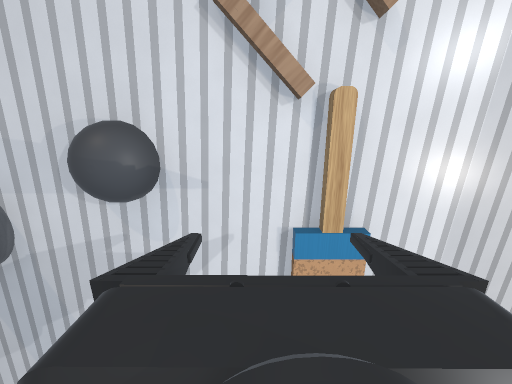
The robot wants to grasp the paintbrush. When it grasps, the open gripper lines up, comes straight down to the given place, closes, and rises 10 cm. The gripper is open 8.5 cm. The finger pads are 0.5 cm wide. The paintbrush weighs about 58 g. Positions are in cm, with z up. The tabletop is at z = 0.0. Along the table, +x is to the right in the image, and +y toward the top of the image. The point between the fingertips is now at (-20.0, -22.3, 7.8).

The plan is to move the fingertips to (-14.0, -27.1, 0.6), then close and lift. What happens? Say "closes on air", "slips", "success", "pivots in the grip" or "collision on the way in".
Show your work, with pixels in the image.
Open fingertips: (287, 248) and (378, 248)
Their height above the table: 0.6 cm
Way in: clear.
The fingers overlap it by 0.7 cm from their tips.
Width at the pads: 6.6 cm
Once gripped, the pads press on it head-on.
Weight: about 58 g
Center of mass: (330, 232), 1.7 cm horizontally from the middle of where it's gripped
The pads can hold that.
Answer: success
